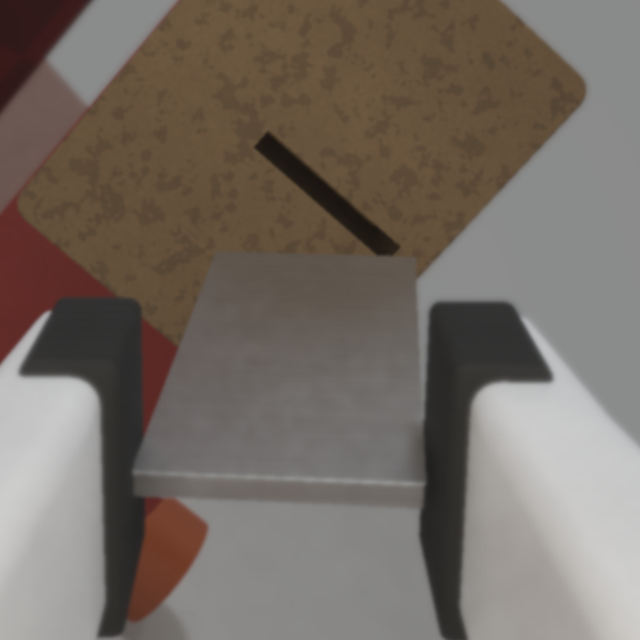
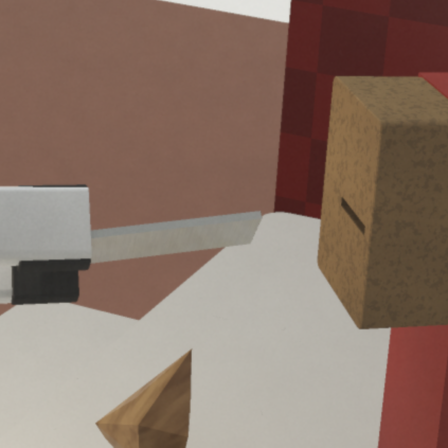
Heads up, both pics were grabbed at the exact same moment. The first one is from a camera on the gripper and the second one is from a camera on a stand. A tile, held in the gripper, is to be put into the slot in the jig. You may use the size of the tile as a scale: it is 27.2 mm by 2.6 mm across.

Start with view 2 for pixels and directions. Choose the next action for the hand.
Swing the tile's tail end 5 degrees up in the image and 3 degrees towards the camera, pivoting on its leading end. Turn it 41 degrees clockwise, as seen from its tail end. Move the tile 3 mm up in the image and 2 mm towards the camera. Then push it straight in.
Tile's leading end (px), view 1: [315, 262]
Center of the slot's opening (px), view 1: [327, 197]
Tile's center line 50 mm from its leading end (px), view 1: [290, 407]
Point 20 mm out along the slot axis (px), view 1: [332, 224]
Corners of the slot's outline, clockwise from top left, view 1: [268, 130], [401, 246], [385, 263], [253, 147]
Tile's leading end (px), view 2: [255, 227]
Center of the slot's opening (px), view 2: [352, 215]
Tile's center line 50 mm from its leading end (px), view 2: [103, 245]
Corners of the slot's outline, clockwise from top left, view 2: [341, 196], [365, 226], [364, 236], [341, 205]
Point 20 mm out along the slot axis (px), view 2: [296, 217]
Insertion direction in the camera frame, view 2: [0.94, 0.00, 0.34]
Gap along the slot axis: 34 mm
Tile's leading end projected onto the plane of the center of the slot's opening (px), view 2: [351, 225]
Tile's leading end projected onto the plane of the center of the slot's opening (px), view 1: [310, 213]

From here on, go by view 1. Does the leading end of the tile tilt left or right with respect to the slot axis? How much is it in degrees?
Right, 4 degrees

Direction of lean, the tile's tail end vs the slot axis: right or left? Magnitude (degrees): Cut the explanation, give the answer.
Left, 4 degrees
